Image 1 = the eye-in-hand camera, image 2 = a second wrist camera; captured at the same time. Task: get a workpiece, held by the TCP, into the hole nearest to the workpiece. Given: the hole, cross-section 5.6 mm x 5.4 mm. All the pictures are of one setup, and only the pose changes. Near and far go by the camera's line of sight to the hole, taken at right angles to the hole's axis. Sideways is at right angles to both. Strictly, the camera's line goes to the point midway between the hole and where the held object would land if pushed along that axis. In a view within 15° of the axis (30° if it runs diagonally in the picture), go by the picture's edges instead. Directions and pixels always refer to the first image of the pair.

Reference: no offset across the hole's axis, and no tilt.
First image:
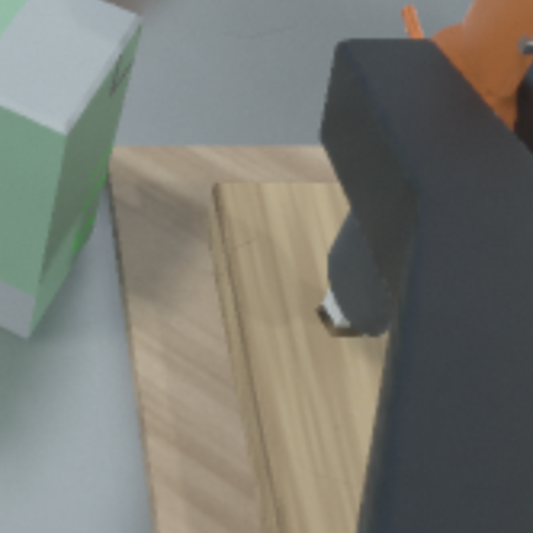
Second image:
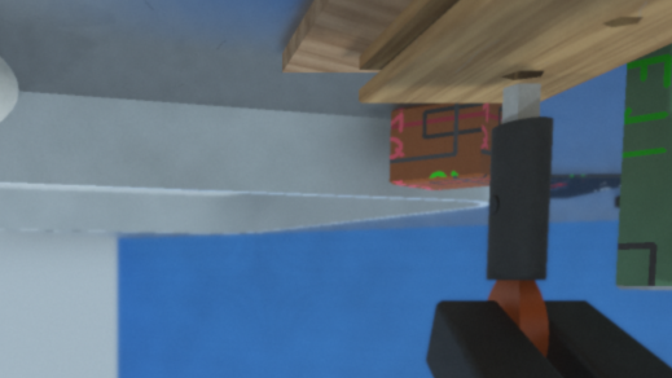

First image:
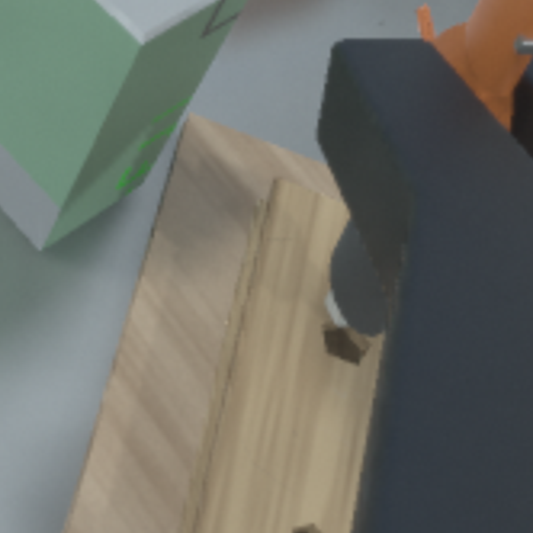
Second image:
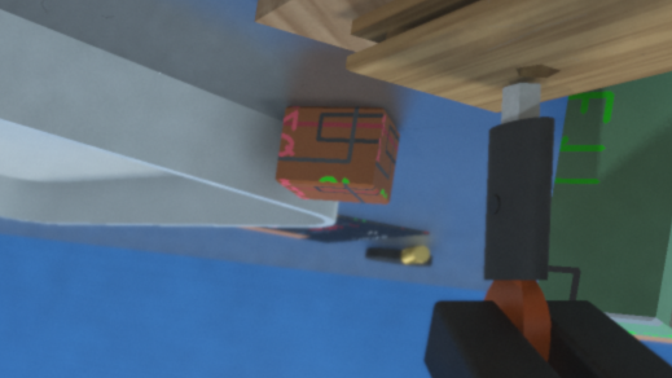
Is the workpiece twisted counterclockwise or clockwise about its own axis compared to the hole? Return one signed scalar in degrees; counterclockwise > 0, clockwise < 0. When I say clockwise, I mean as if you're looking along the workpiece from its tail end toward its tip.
15
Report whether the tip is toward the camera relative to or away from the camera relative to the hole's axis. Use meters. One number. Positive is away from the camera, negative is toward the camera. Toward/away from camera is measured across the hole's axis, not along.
0.0024
